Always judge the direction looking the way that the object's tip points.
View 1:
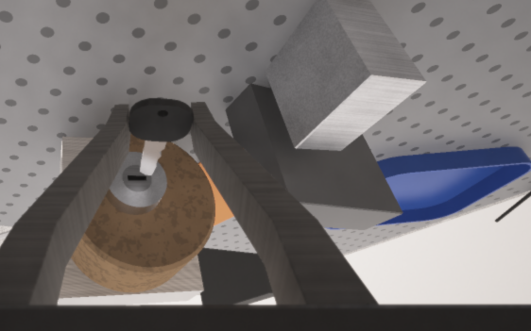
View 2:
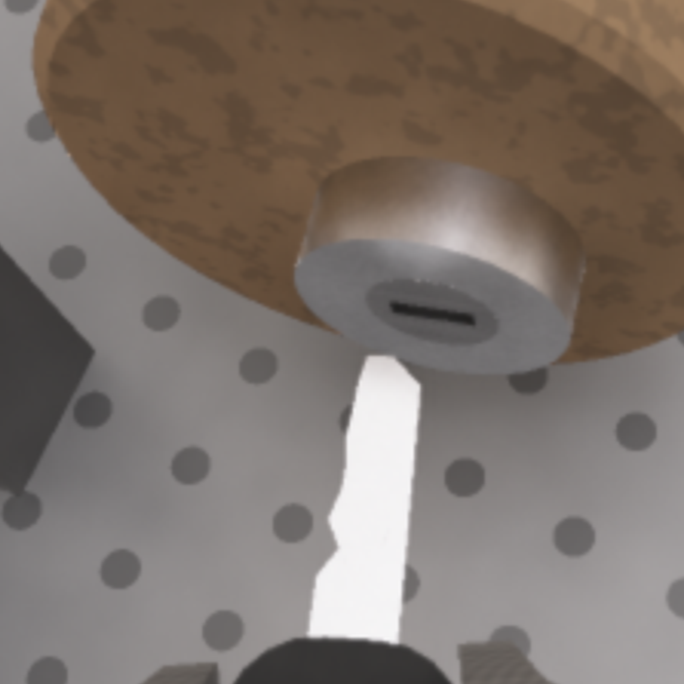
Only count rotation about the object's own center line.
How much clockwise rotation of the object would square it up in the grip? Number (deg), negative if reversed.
-1

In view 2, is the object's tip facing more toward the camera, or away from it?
Away
